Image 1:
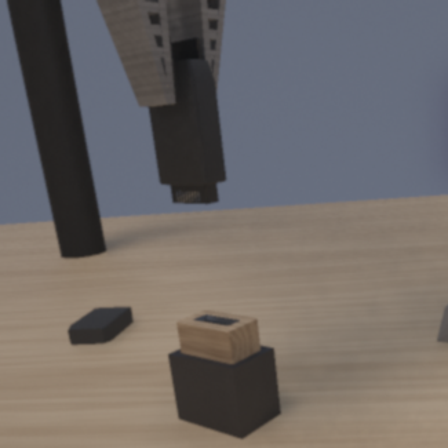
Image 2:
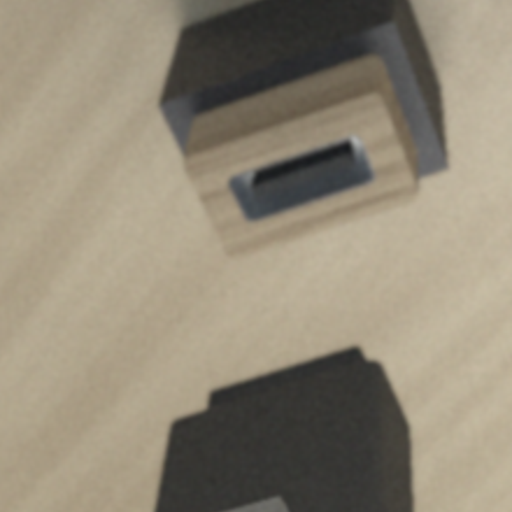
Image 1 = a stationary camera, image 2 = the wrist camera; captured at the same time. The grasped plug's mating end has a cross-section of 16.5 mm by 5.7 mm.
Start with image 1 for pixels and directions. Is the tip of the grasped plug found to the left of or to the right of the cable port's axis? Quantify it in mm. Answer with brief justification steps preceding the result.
Tip at (195,202), cable port at (216,320)
Gap along the axis ≈ 41.1 mm
Pushed straight in, it lands at (212,322)
Its miss has a component of 4.5 px to the left
Scale that way ≈ 2.9 px/mm
Offset = 4.5 / 2.9 = 1.6 mm
=> 1.6 mm left

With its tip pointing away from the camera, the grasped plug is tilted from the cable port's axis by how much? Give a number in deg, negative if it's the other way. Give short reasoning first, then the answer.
If it were straight, the grasped plug would be seen about 84° from end-on
It's seen about 83° from end-on
Its rear end leans 84 - 83 = 1° nearer to the camera, so its tip points further from the camera
=> 1

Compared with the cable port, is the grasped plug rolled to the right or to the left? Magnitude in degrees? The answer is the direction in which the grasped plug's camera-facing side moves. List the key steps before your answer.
Across its tip, its midline runs from (189,203) to (201,201)
Matched to the cable port, that would run from (189,203) to (201,201)
So it's rolled about 0°
=> 0°
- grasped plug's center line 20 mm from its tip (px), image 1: (187,138)
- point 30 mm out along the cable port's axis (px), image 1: (204,235)
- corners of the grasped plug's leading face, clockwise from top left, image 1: (171,203), (184,200), (220,201), (207,204)
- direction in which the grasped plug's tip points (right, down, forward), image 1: [0.07, 0.94, 0.33]
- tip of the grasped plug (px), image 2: (293,388)
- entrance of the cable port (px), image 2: (301,179)
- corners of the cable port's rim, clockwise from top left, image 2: (228,179), (357,135), (375,179), (248,221)
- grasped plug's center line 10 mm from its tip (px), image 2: (288,449)
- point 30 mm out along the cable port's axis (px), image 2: (289,311)
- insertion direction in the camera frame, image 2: [-0.01, -0.61, 0.79]
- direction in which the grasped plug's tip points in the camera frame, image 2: [-0.02, -0.61, 0.79]
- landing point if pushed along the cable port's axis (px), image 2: (309,194)
